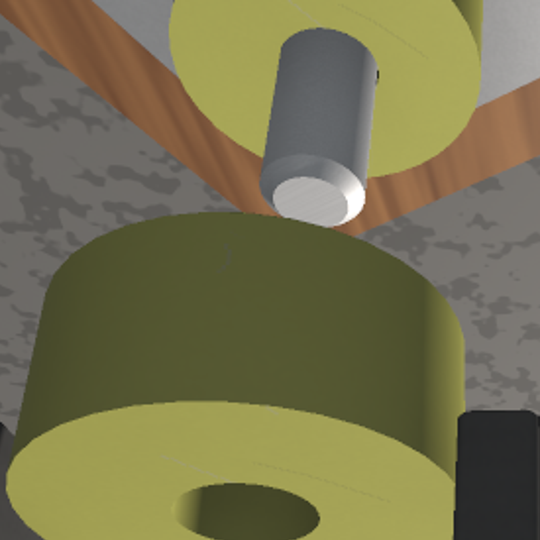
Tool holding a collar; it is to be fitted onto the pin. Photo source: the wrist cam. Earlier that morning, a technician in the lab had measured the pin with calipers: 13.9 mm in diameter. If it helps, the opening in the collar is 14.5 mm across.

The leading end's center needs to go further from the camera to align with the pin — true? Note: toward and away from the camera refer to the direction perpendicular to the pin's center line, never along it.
Yes
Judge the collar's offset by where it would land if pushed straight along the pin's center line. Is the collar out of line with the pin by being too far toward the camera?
Yes
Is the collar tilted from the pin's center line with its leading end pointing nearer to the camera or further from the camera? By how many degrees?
0°
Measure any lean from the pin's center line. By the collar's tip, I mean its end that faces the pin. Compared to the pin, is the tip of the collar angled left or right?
Left.
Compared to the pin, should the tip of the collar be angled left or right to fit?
Right.
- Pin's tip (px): (311, 203)
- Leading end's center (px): (263, 345)
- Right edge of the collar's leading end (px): (459, 370)
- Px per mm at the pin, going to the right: 7.7
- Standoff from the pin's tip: 31.8 mm
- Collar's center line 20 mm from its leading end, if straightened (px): (239, 508)
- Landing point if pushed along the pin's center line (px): (293, 135)
